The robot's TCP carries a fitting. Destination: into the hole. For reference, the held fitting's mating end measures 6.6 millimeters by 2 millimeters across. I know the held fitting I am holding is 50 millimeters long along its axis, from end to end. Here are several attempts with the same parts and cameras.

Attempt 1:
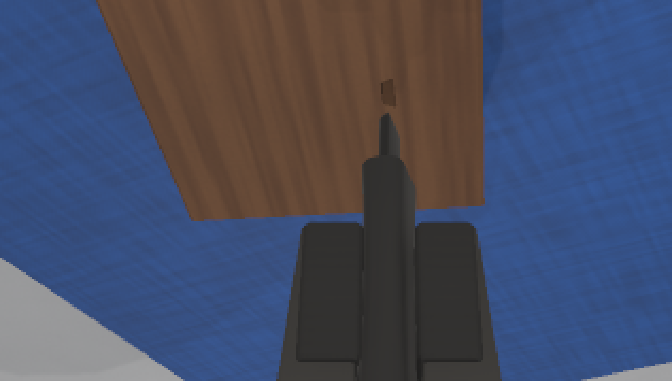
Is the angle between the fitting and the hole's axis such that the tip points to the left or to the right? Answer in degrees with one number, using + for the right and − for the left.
0

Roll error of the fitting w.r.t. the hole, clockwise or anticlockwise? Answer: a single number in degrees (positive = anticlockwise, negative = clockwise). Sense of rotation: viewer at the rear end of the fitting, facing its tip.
11

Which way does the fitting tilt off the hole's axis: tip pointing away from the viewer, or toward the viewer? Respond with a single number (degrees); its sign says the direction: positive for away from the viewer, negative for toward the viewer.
0

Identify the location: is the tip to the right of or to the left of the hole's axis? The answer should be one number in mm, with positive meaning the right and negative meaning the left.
0.1

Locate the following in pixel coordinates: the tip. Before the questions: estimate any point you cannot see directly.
(388, 123)

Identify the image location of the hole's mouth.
(388, 93)

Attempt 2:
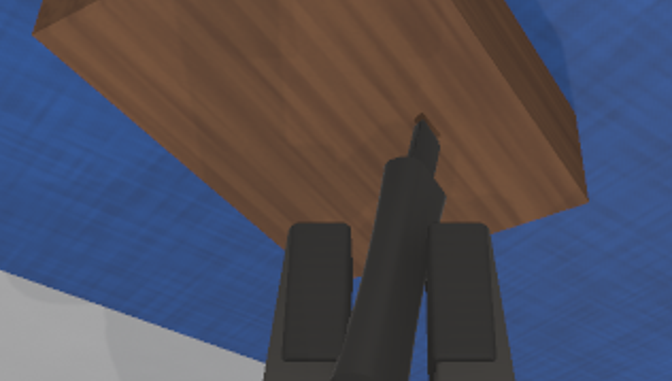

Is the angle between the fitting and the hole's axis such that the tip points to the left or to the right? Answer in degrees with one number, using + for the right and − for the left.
10

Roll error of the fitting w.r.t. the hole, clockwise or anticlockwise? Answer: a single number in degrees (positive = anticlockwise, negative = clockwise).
1

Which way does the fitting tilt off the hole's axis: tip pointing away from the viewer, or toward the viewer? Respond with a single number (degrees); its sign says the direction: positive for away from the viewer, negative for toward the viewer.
4

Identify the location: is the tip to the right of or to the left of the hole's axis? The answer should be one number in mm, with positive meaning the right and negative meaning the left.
0.0

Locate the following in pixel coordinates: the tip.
(427, 131)

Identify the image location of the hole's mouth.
(426, 127)

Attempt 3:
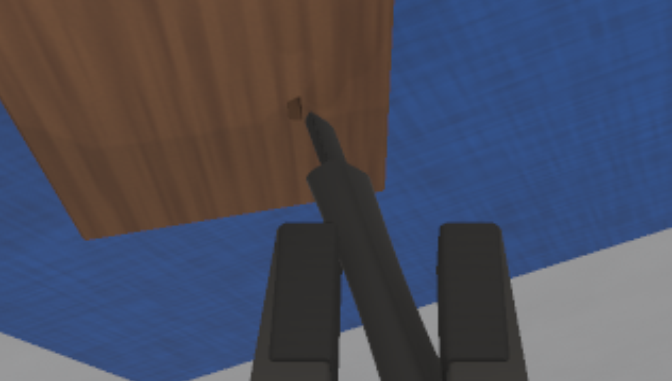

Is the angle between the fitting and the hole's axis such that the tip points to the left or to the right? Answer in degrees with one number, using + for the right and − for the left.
-8

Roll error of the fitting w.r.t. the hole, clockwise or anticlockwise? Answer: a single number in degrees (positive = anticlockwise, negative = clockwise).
32

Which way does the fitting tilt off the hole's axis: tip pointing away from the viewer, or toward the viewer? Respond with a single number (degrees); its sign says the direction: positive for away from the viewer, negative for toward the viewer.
2

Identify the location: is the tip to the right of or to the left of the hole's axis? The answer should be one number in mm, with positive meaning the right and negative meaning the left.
3.0

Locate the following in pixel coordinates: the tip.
(316, 119)

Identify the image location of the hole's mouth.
(294, 109)

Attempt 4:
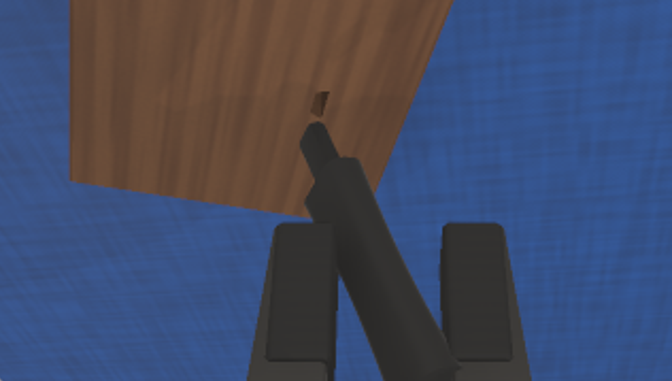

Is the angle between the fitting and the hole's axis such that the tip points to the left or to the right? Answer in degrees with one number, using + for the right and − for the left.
-22

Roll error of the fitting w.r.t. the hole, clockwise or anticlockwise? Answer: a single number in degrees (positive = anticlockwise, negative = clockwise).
-13

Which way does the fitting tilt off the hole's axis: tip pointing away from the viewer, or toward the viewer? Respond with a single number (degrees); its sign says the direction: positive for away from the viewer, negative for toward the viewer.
3

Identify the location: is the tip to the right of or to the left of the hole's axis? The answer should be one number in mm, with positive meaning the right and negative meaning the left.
-1.5

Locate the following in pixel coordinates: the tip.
(308, 133)

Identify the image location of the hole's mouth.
(319, 103)

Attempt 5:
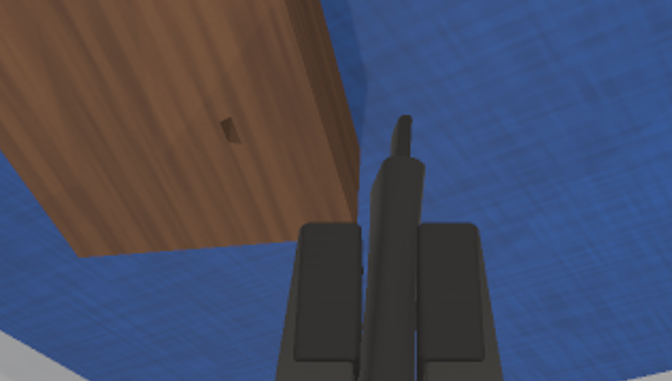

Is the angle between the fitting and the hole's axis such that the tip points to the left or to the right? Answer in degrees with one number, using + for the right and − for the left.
2

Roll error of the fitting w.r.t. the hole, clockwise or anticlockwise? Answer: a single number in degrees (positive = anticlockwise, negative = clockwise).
-25

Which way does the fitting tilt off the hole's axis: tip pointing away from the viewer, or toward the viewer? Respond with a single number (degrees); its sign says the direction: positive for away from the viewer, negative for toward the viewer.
0

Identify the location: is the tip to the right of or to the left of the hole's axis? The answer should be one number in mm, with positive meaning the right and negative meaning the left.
27.9

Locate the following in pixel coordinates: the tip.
(401, 124)

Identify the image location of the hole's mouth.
(230, 131)
